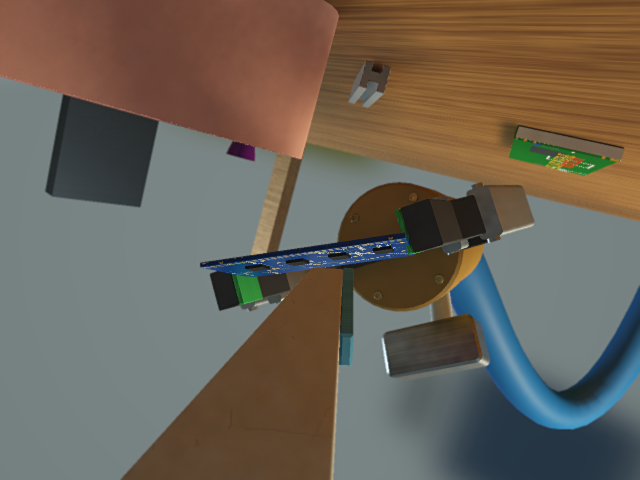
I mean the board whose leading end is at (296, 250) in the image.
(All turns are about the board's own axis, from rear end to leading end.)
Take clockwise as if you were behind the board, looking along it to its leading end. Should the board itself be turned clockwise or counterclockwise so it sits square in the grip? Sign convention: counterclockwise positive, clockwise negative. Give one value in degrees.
-7
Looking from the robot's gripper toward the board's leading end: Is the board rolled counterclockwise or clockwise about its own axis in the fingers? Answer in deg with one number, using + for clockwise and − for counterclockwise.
-7
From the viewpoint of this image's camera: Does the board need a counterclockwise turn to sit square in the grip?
yes
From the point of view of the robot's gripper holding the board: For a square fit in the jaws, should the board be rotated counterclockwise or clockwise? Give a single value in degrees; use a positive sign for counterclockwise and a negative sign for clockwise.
-7
